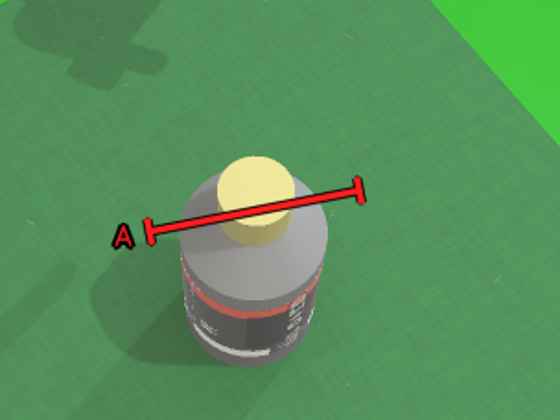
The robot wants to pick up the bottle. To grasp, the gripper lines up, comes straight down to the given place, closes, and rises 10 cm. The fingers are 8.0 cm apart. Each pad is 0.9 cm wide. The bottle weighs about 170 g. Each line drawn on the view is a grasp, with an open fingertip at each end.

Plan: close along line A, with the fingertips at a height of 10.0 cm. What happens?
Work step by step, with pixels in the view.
Open fingertips: (149, 231) and (359, 190)
Way in: clear.
The fingers overlap it by 1.7 cm from their tips.
Width at the pads: 2.7 cm
Once gripped, the pads press on it head-on.
Weight: about 170 g
Center of mass: (251, 264), 0.1 cm horizontally from the middle of where it's gripped
The pads can hold that.
Answer: It's held firmly, and lifts cleanly.
